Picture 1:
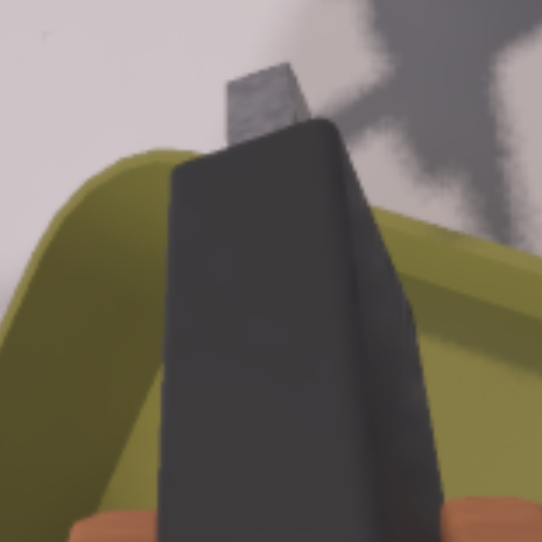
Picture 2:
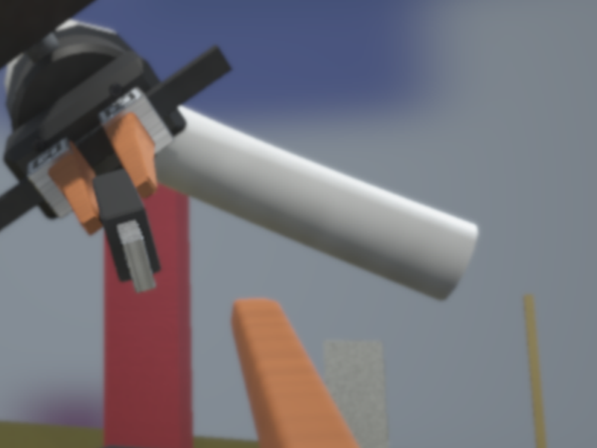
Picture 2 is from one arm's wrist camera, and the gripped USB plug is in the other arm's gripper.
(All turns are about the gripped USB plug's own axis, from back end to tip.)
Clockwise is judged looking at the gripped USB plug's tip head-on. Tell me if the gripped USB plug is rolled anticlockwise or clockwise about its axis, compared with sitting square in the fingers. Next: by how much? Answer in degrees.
clockwise, 19 degrees
